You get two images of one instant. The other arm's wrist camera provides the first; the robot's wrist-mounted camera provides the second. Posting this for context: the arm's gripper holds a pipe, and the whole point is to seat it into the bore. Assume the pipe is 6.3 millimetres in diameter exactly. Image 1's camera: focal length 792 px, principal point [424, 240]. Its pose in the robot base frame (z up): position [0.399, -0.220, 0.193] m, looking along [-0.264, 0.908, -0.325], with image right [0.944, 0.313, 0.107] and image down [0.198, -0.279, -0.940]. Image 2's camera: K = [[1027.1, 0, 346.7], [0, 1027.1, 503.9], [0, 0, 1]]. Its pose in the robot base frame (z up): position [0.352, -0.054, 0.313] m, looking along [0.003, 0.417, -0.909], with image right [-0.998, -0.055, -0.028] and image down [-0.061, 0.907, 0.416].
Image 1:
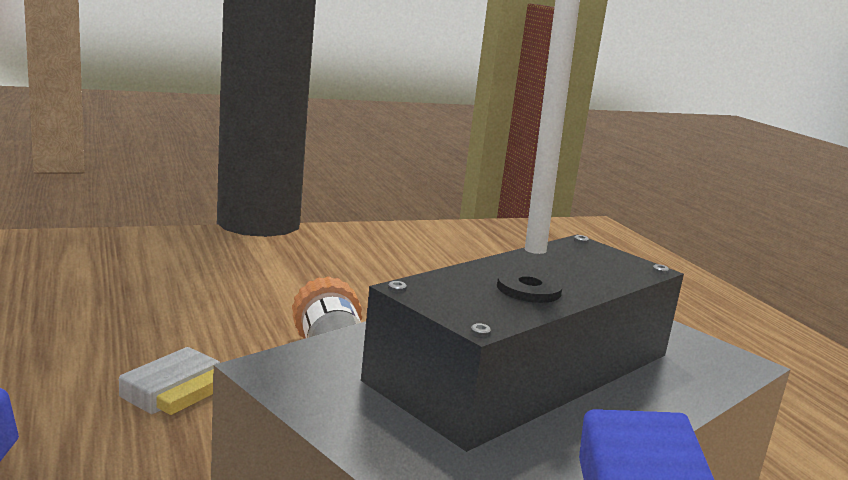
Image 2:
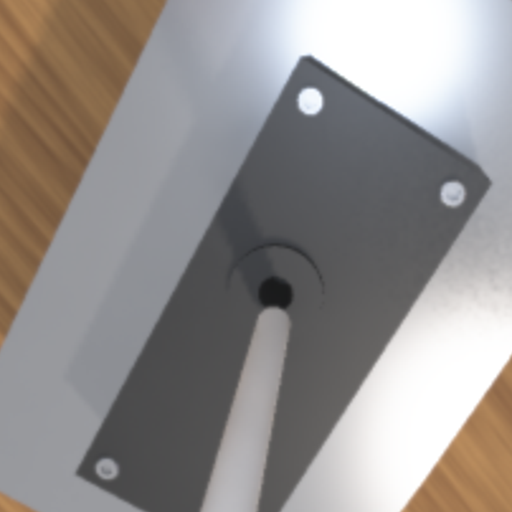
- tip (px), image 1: [535, 250]
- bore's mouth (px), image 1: [530, 281]
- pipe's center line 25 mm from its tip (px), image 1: [546, 165]
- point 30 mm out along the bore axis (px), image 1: [546, 180]
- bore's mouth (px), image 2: [275, 294]
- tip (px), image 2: [273, 323]
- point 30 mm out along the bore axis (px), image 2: [259, 334]
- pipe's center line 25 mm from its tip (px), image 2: [264, 361]
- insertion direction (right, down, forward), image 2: [0.03, -0.42, 0.91]
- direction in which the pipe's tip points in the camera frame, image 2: [0.00, -0.42, 0.91]
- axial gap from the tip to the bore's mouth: 8.3 mm
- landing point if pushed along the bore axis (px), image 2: [277, 313]
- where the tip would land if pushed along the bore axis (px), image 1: [531, 276]

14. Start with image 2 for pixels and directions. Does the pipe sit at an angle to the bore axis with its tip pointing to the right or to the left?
left

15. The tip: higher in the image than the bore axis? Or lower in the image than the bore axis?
lower

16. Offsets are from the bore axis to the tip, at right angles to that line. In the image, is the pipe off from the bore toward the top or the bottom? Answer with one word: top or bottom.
bottom
